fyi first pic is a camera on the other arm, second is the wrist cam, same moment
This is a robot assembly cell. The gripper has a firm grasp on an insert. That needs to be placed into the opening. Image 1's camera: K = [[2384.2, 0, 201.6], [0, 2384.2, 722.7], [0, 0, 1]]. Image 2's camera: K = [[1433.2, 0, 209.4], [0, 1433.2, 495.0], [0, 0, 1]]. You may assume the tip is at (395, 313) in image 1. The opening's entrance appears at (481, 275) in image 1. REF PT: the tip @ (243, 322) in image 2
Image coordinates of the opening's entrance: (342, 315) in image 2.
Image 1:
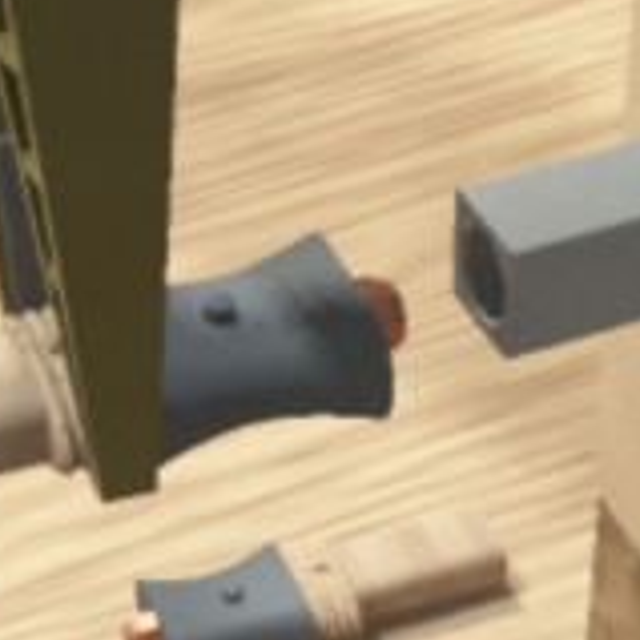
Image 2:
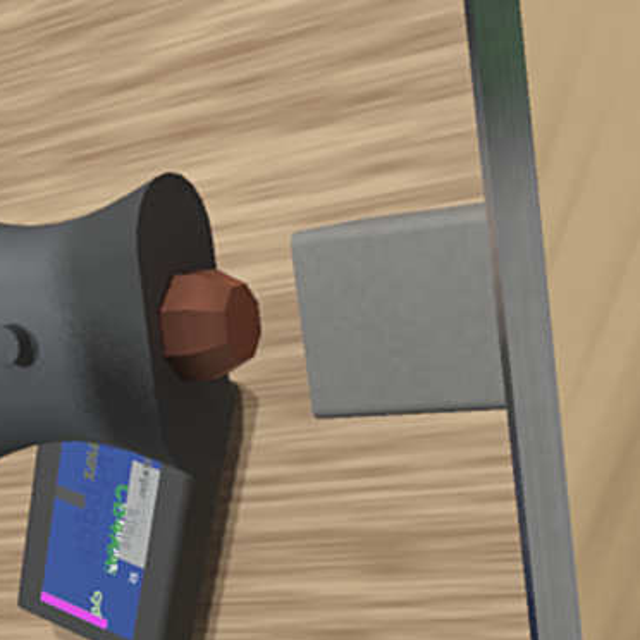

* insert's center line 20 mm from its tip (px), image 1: (232, 350)
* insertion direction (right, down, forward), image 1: [0.93, -0.30, 0.21]
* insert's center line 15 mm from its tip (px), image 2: (103, 331)
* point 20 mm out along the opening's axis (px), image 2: (147, 333)
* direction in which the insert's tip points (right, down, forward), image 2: [0.87, 0.00, -0.49]
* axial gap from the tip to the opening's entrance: 10.9 mm
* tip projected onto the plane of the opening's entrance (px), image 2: (353, 312)
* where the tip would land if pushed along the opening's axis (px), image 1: (481, 289)

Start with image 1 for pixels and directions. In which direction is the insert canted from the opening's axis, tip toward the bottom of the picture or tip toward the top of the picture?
down

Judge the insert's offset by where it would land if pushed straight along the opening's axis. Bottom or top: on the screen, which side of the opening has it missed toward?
bottom

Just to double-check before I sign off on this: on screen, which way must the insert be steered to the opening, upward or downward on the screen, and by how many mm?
Upward, 1.5 mm

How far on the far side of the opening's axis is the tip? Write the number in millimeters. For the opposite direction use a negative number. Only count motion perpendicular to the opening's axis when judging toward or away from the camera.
1.2

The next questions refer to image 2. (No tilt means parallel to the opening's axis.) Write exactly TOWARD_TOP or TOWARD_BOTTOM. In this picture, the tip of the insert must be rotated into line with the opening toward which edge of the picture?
TOWARD_TOP
